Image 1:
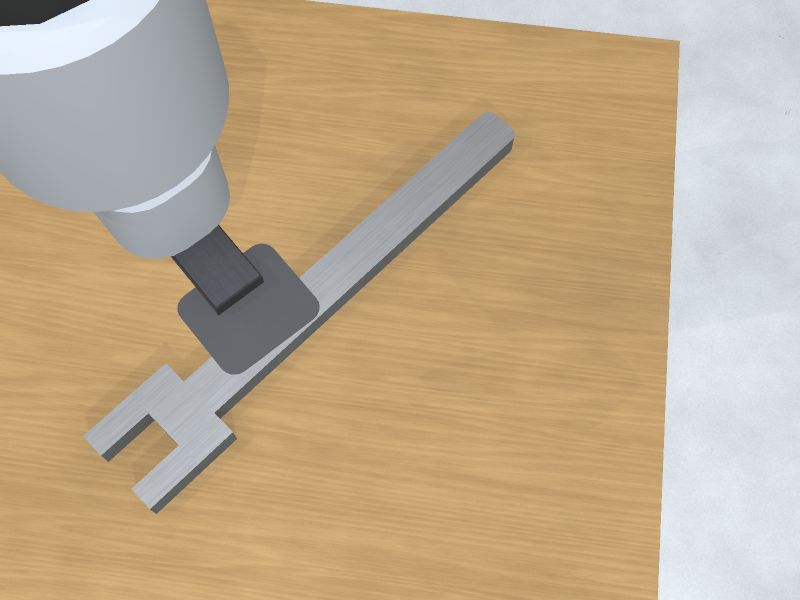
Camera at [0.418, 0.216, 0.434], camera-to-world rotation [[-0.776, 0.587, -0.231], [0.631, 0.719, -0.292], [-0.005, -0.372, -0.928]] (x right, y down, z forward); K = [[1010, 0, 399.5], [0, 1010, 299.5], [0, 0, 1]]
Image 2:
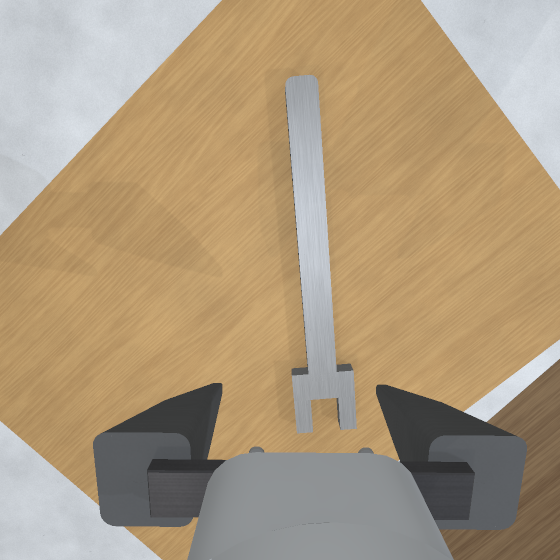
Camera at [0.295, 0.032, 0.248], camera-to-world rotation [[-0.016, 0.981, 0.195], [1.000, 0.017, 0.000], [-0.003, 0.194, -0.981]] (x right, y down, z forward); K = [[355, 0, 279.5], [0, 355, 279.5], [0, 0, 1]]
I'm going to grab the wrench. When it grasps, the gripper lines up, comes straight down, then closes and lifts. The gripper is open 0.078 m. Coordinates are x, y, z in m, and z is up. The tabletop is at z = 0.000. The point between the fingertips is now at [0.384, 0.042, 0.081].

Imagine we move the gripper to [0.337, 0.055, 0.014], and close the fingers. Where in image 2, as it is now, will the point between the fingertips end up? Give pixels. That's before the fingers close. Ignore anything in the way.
[315, 274]

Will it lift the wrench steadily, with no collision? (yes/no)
no

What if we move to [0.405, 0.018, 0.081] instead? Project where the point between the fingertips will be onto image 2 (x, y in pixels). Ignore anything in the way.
[250, 424]

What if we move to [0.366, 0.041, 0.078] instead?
[297, 352]

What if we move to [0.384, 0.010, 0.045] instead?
[242, 358]

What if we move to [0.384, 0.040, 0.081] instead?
[295, 388]
